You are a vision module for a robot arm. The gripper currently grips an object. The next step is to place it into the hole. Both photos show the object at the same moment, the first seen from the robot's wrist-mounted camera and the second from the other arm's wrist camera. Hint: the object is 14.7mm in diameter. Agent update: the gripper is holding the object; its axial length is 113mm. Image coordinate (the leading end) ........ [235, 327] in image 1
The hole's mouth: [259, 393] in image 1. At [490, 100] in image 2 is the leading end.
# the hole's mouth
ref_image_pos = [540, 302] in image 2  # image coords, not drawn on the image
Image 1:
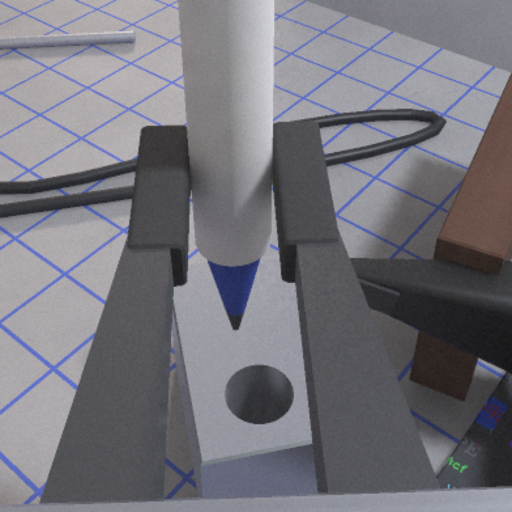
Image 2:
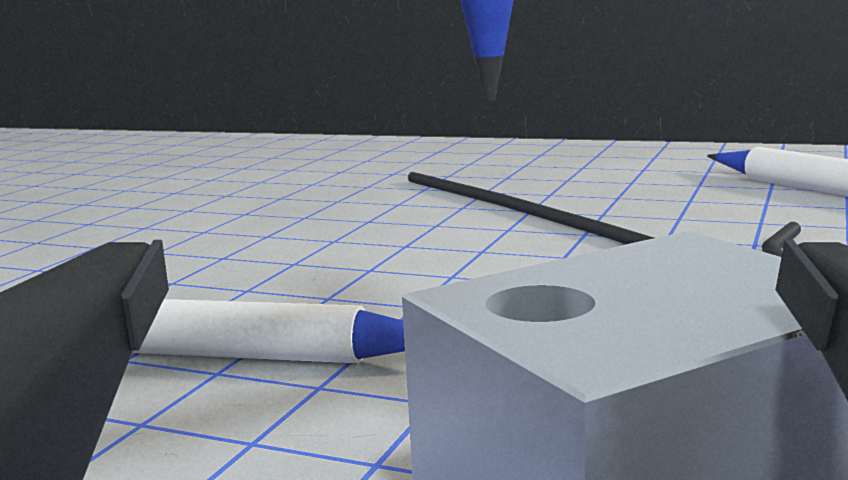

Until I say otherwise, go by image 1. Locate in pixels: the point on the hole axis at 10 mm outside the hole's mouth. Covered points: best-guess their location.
[259, 368]
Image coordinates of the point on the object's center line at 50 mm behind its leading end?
[230, 139]
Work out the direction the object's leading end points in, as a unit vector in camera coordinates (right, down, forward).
[0.01, 0.79, 0.62]
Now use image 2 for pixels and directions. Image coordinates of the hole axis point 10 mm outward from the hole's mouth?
[538, 240]
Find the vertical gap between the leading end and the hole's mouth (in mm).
31.2 mm
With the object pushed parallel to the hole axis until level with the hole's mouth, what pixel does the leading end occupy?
[496, 297]
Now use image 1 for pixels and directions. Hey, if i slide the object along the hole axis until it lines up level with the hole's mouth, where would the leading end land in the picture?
[238, 412]
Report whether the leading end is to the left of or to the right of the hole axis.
Left
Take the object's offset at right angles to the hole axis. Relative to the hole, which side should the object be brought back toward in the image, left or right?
Right
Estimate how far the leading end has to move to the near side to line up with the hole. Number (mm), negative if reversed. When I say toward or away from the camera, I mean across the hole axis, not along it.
-5.3
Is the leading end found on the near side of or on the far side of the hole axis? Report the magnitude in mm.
Near side, 5.3 mm
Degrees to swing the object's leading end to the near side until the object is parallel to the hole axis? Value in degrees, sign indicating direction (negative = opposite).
0
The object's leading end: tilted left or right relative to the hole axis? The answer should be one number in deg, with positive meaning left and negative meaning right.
0
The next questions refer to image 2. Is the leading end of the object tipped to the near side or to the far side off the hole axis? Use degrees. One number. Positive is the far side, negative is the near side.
0
